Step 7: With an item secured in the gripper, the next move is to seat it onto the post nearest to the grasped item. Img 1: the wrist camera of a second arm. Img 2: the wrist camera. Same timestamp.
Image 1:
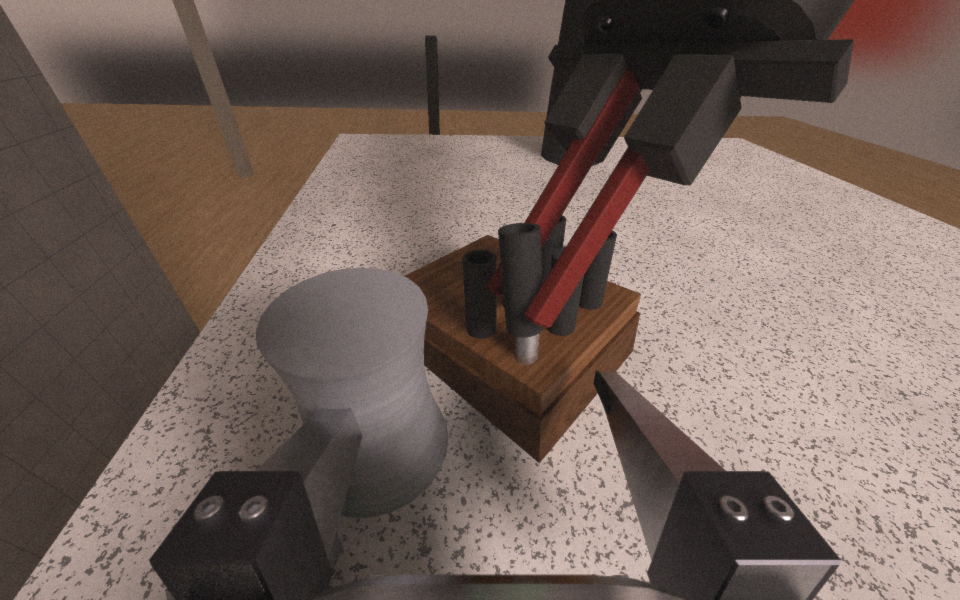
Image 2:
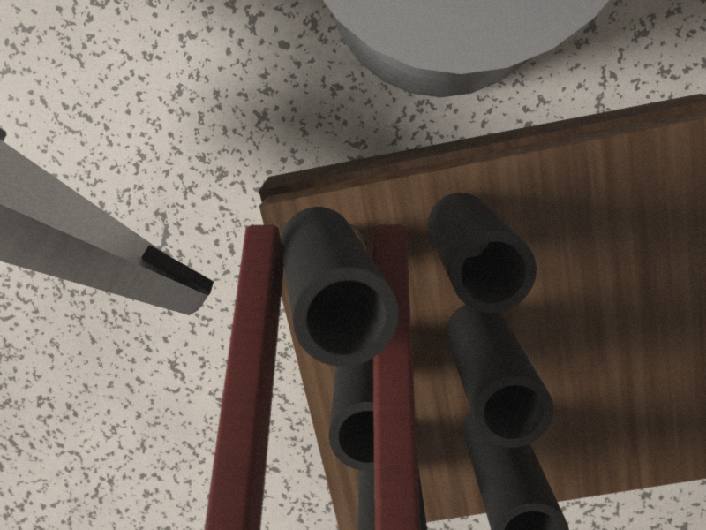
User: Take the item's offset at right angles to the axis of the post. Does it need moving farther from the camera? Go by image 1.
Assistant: Yes.
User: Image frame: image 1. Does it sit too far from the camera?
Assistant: No.
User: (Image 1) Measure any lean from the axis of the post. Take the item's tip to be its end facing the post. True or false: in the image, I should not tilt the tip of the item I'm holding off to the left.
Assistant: False
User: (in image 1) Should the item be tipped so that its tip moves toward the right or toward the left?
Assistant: Its tip should move toward the left.
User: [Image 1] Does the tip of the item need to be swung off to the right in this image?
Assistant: No.
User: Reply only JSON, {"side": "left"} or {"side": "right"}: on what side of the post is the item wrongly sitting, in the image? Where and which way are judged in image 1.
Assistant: {"side": "left"}
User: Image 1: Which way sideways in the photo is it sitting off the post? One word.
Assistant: left
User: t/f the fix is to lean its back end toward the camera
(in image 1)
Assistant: true
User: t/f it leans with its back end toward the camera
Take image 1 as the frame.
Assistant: false
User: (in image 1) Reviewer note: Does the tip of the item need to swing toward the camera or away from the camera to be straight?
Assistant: The tip needs to swing 8° away from the camera.
